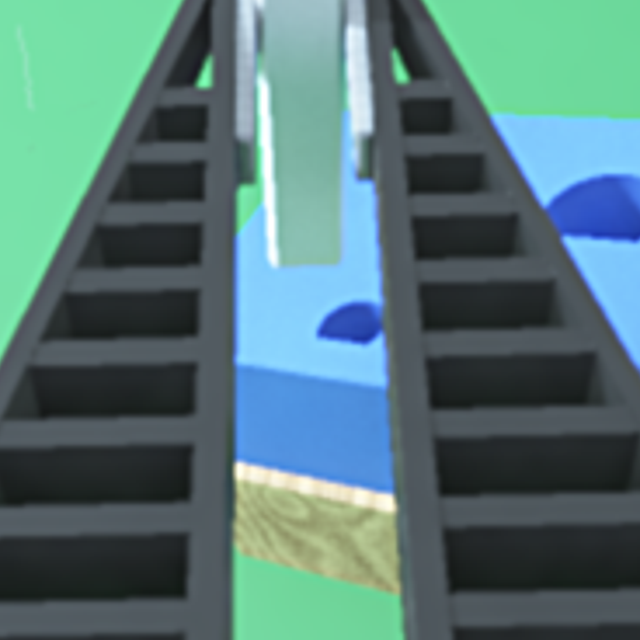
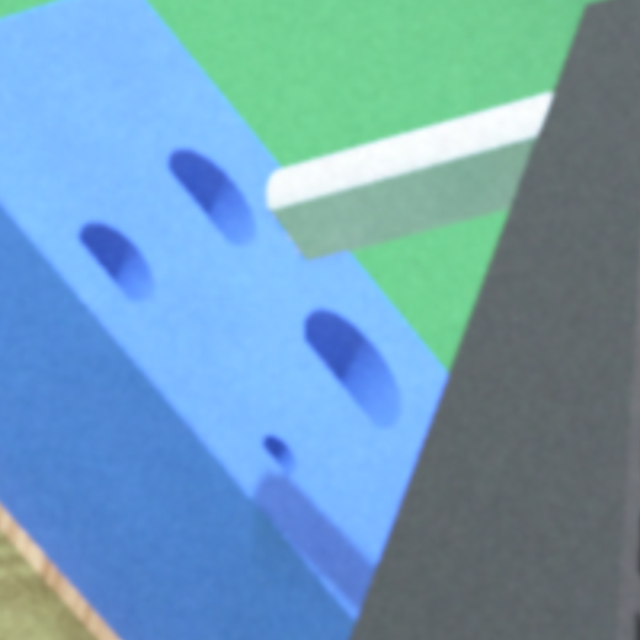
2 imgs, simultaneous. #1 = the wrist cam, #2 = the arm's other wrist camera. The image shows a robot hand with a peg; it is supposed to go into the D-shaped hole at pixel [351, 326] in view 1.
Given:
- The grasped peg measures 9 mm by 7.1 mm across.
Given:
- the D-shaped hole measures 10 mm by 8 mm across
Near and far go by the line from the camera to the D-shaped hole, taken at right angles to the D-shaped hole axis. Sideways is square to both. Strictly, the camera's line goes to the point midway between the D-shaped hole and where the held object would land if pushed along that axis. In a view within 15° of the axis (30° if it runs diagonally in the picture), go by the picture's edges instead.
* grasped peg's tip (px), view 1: x=307, y=254
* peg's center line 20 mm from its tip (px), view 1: x=304, y=134
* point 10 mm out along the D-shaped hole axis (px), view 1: x=328, y=271
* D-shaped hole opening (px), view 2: x=117, y=261
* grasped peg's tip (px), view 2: x=287, y=218
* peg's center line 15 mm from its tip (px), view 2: x=433, y=178
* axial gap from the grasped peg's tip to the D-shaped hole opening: 22.6 mm
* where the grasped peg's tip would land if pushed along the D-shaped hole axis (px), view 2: x=122, y=347
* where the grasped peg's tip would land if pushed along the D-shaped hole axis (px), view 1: x=364, y=386

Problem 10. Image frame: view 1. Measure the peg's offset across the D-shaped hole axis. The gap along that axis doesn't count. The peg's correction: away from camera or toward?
Away from the camera.

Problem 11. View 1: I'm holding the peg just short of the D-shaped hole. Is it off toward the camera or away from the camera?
It's off toward the camera.

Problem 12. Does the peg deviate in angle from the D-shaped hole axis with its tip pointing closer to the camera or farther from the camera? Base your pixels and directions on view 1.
farther

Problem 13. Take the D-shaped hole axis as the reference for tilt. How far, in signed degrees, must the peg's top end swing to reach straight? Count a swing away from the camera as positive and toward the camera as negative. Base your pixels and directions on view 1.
+15°

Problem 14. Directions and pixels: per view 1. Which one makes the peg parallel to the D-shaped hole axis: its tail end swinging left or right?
left

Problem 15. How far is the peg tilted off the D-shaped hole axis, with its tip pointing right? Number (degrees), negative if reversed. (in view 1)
-14

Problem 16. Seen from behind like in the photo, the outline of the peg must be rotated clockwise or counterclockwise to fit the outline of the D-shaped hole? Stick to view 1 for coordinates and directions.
clockwise

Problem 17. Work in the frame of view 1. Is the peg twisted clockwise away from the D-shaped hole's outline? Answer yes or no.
No

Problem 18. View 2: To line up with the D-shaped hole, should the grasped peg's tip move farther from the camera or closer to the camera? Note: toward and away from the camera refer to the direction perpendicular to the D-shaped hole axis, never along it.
farther
